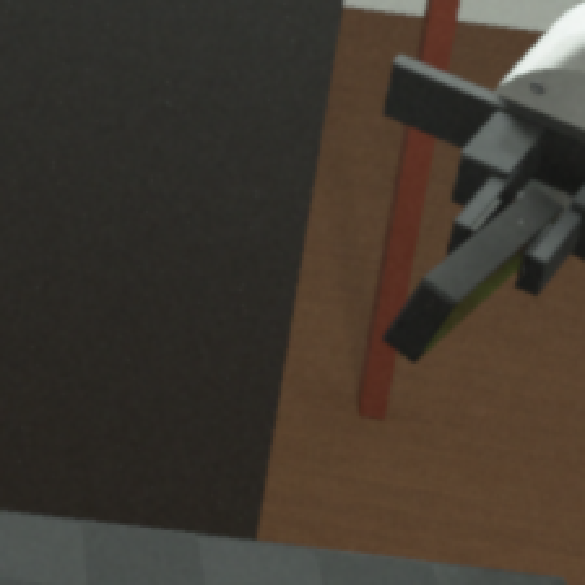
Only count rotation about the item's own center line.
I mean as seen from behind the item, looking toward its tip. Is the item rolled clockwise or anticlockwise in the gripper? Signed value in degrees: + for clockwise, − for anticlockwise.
-13.3
